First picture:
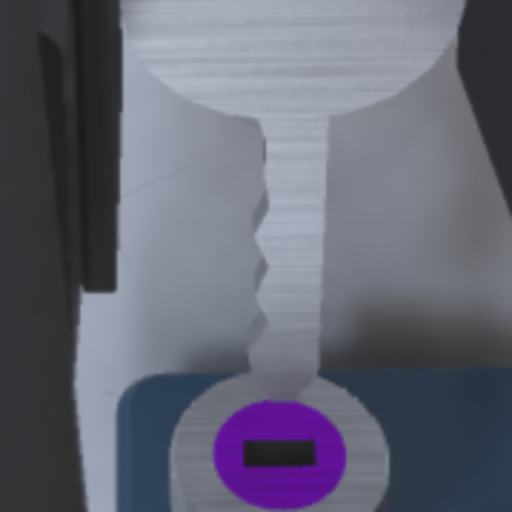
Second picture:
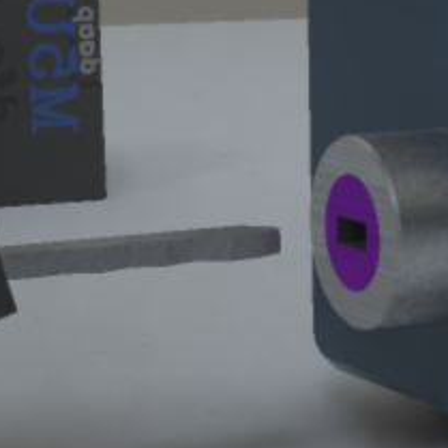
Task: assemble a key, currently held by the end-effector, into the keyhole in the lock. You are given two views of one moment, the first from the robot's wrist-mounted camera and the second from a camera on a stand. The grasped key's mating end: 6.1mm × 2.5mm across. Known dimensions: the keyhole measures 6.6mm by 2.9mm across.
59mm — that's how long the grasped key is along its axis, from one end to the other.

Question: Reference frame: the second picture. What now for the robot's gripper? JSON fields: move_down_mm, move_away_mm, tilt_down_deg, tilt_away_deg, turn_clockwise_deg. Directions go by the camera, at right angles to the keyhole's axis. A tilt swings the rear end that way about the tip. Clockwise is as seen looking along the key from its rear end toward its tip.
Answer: {"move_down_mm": 0.1, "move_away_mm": 0.0, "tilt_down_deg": 0, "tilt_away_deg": 0, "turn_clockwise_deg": 0}
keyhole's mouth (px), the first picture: (279, 453)
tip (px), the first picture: (281, 389)
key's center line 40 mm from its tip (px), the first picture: (290, 38)
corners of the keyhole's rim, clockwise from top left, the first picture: (242, 441), (314, 439), (317, 466), (243, 468)
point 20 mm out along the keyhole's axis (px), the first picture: (283, 299)
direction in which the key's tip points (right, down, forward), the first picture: [0.02, 0.83, 0.55]
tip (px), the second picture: (276, 239)
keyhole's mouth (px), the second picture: (352, 233)
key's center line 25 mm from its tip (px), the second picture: (45, 260)
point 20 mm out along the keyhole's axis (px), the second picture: (174, 249)
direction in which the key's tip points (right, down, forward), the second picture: [0.87, -0.15, 0.47]
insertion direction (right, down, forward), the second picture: [0.87, -0.15, 0.48]
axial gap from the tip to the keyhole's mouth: 0.009 m
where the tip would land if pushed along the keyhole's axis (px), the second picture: (352, 232)
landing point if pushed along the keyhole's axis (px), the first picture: (279, 454)
